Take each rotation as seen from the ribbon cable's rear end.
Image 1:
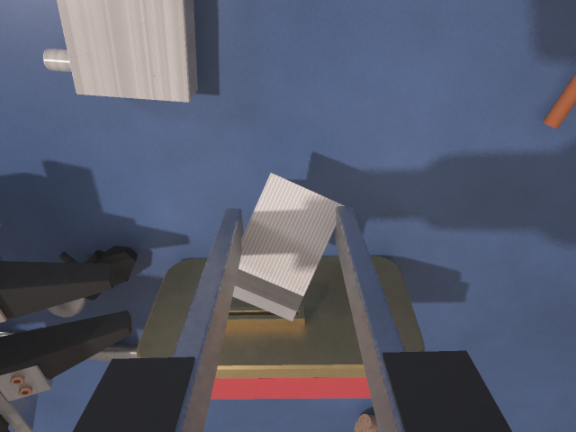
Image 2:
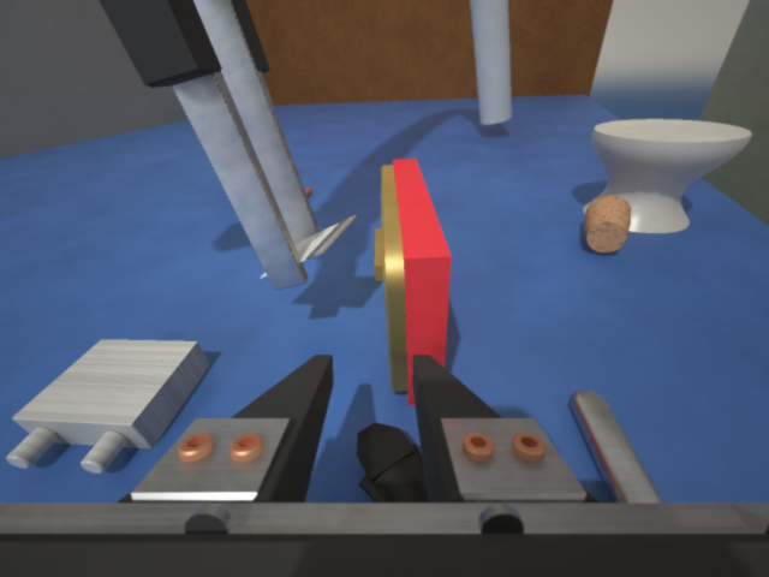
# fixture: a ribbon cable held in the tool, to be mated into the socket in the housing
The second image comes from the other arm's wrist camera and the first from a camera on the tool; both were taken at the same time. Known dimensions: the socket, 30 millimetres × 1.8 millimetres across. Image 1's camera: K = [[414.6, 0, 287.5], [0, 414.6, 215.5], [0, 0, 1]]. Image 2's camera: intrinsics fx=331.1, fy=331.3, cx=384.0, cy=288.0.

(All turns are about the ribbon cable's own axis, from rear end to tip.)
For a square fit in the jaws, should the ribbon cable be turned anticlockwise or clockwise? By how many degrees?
clockwise, 5 degrees
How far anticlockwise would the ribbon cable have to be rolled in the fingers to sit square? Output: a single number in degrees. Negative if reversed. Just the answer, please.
-5
